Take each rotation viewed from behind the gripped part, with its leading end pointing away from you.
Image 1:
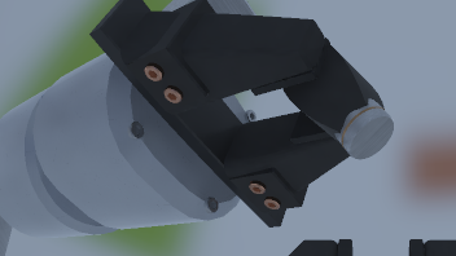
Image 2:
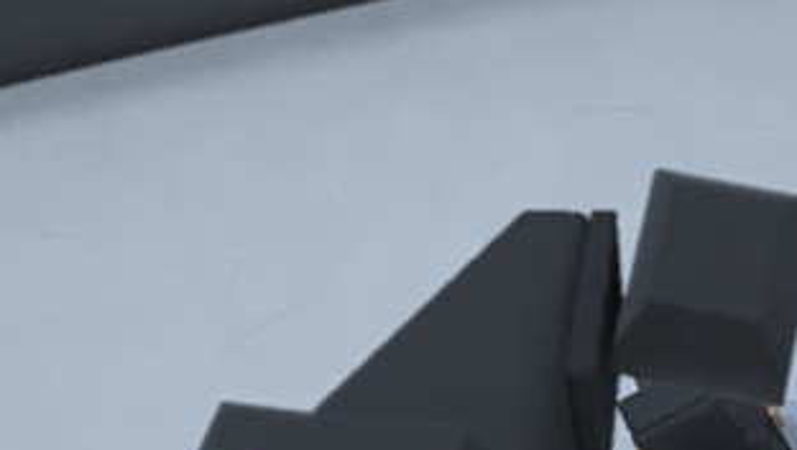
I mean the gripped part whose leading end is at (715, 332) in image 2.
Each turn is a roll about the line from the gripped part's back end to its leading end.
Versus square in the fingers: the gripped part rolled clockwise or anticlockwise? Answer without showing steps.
Clockwise

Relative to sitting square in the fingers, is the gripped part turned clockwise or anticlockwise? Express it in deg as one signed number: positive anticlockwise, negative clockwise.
-12

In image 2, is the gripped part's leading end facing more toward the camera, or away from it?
Away
